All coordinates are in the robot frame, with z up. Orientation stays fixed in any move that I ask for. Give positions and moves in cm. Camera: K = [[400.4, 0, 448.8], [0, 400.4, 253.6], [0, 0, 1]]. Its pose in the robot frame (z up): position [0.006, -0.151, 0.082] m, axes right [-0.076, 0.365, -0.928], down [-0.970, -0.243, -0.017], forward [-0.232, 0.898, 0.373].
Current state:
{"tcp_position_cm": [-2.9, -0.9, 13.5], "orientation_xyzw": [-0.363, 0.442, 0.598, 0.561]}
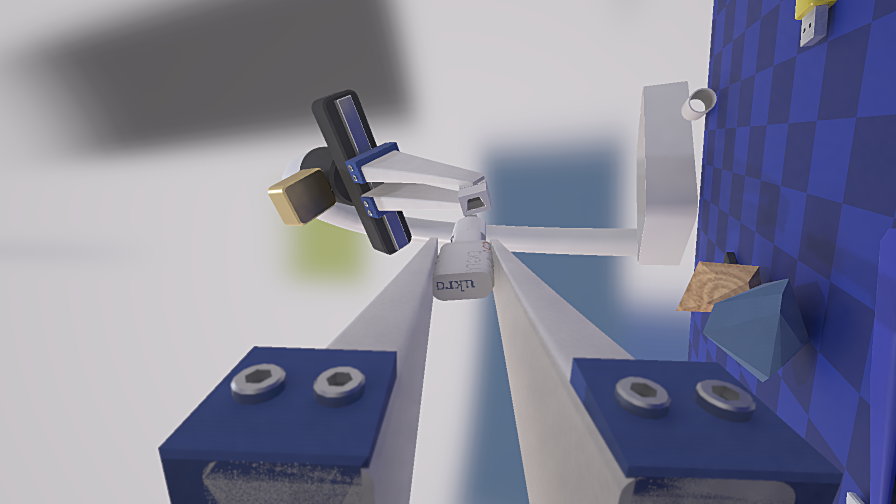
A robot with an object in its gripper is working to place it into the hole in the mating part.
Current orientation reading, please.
[-0.363, 0.442, 0.598, 0.561]
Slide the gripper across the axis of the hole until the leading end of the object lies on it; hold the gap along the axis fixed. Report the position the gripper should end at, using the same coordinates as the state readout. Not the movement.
[-2.9, -0.8, 13.3]
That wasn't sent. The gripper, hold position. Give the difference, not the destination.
[0.0, 0.0, 0.0]
